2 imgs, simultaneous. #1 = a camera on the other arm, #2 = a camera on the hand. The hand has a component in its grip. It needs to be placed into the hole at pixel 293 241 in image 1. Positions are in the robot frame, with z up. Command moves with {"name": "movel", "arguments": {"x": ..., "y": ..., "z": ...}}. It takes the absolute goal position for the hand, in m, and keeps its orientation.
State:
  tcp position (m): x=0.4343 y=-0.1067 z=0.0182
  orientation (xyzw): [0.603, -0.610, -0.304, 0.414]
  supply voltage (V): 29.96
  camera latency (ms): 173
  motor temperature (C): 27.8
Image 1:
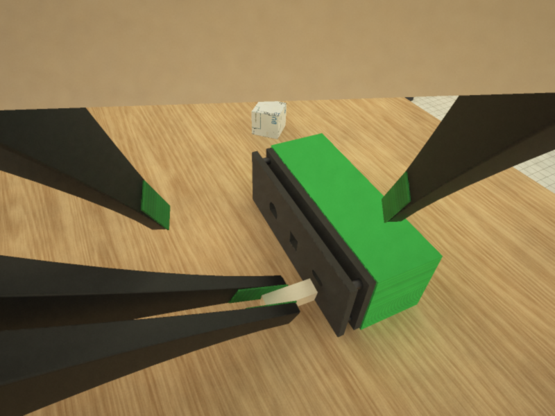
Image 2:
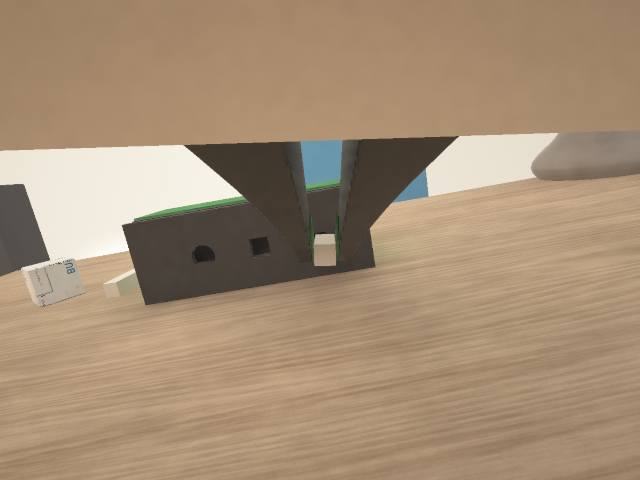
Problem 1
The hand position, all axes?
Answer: x=0.4343 y=-0.1067 z=0.0182

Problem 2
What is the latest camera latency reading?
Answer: 173 ms

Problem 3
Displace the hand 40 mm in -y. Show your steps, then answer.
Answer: Now at x=0.4343 y=-0.1067 z=0.0182
Move by x=0.0000 y=-0.0400 z=0.0000
x: 0.4343 + 0.0000 = 0.4343
y: -0.1067 - 0.0400 = -0.1467
z: 0.0182 + 0.0000 = 0.0182
Answer: {"name": "movel", "arguments": {"x": 0.4343, "y": -0.1467, "z": 0.0182}}
